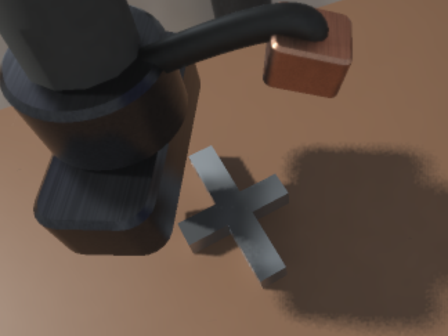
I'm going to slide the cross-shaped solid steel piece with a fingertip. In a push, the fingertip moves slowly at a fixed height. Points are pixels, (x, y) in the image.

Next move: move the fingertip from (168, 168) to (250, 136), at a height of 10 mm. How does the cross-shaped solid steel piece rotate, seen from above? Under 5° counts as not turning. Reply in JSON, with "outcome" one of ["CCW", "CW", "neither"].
{"outcome": "CW"}

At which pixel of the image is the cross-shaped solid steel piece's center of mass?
(235, 212)

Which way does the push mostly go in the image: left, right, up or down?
right
